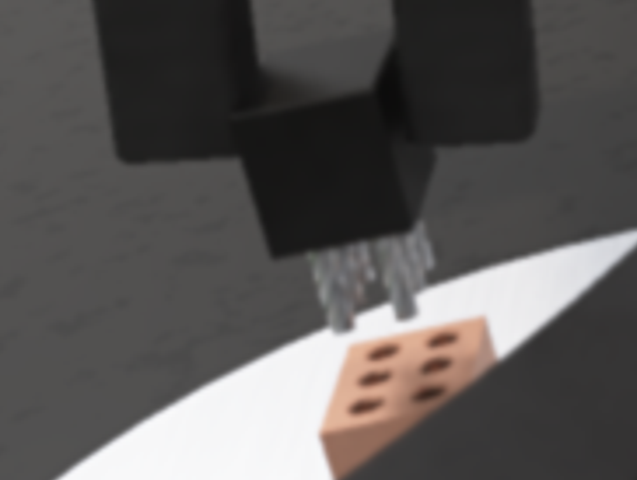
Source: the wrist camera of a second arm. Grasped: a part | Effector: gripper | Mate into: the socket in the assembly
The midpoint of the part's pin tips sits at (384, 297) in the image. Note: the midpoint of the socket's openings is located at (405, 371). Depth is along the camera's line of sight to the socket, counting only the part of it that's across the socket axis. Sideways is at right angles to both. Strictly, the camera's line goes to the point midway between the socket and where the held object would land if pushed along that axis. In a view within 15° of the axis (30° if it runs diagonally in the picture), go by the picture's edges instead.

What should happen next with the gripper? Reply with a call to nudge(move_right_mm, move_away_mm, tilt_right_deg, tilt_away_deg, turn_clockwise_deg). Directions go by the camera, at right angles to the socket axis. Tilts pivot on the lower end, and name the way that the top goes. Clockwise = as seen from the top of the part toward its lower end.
nudge(-0.1, 0.0, 0, 0, 0)
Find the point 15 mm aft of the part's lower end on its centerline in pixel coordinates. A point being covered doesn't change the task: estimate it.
(336, 131)
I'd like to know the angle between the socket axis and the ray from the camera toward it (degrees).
67 deg
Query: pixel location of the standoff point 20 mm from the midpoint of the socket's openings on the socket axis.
(341, 153)
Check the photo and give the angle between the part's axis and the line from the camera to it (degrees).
69 deg
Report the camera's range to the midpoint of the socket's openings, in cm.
19.9 cm
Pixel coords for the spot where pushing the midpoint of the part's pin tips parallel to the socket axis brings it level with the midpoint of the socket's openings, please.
(406, 370)
